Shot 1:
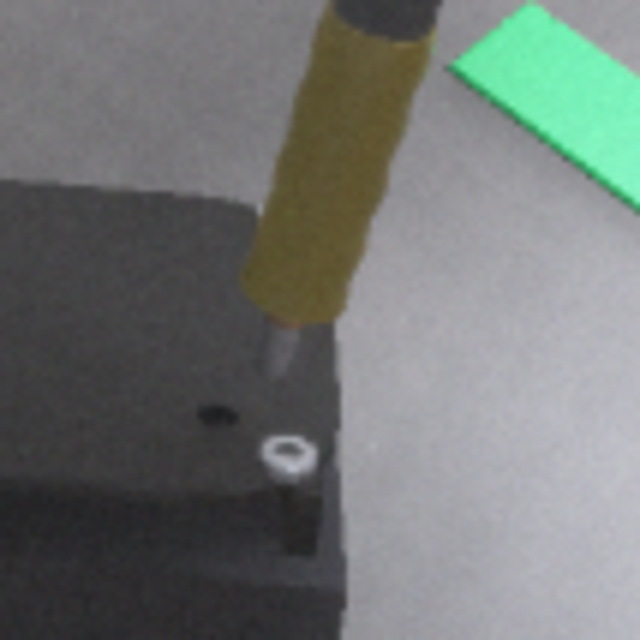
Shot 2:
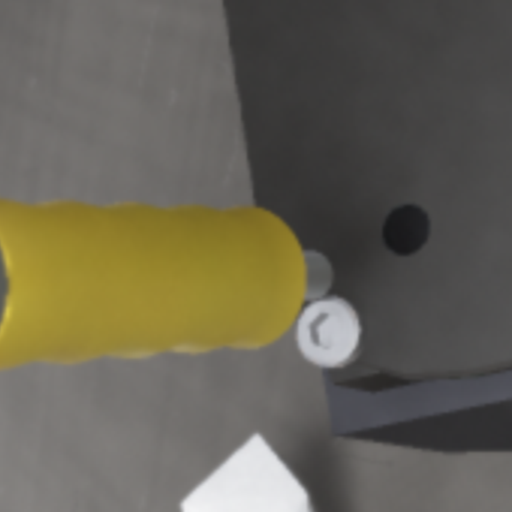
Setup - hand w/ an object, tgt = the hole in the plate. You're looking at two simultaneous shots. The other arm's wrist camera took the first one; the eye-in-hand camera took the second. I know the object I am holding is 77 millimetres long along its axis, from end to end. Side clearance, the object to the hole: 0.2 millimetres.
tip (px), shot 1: [269, 365]
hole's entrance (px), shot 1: [217, 415]
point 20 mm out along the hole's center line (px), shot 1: [235, 235]
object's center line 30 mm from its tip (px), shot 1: [357, 91]
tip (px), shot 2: [312, 275]
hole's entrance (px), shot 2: [404, 229]
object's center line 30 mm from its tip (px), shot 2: [40, 282]
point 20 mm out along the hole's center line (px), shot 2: [268, 176]
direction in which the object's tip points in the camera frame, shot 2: [0.71, 0.00, 0.70]
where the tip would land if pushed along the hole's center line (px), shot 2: [368, 292]
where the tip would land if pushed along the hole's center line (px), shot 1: [260, 442]
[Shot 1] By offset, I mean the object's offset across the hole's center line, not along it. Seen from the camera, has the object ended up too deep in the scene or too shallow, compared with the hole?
Too shallow
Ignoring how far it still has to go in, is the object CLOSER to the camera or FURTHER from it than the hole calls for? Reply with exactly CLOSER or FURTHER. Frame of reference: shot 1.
CLOSER
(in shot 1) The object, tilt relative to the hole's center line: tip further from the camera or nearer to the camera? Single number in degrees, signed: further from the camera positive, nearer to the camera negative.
4
